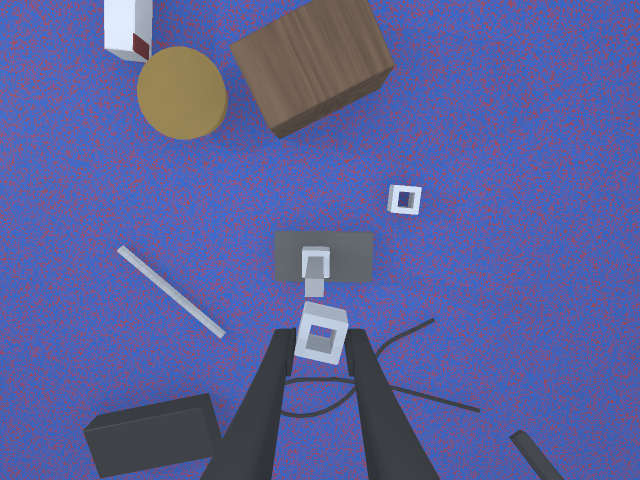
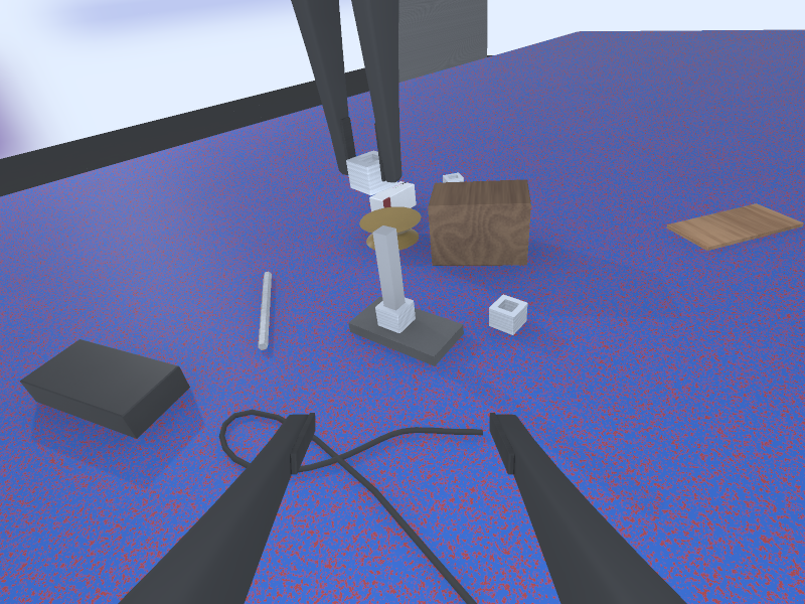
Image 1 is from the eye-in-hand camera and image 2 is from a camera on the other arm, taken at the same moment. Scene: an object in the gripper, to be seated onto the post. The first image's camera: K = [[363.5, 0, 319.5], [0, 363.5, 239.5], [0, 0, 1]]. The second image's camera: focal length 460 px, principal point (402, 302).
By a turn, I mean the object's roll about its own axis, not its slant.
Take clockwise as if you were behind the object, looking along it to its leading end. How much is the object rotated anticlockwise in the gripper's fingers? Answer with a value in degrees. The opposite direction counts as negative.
-14
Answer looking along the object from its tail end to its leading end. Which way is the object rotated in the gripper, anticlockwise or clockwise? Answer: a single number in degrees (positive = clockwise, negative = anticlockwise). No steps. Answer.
14
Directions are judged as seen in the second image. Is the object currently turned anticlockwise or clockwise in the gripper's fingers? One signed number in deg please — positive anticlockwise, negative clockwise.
-14
